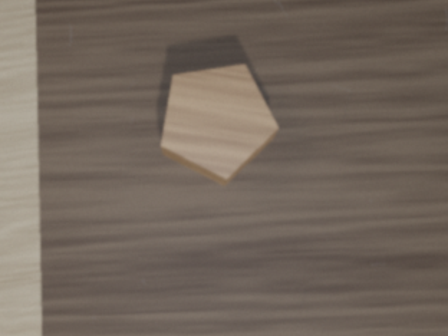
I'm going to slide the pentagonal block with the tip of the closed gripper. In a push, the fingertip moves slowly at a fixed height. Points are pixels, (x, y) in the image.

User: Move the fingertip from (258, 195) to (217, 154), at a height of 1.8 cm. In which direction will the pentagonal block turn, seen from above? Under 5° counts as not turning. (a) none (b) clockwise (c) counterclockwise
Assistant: b
